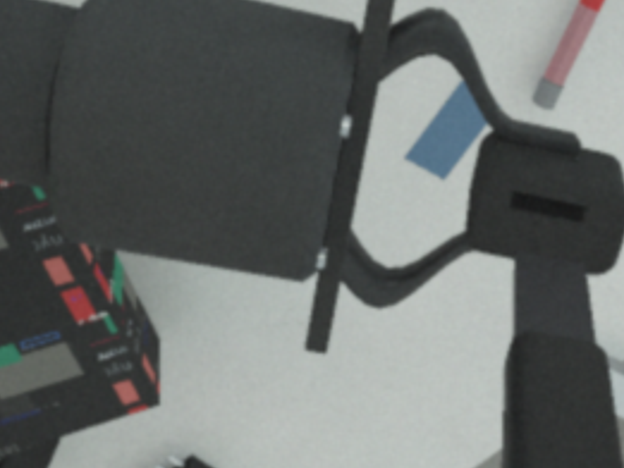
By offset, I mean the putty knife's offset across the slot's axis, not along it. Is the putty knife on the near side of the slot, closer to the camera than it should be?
No

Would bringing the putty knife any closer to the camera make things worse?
No
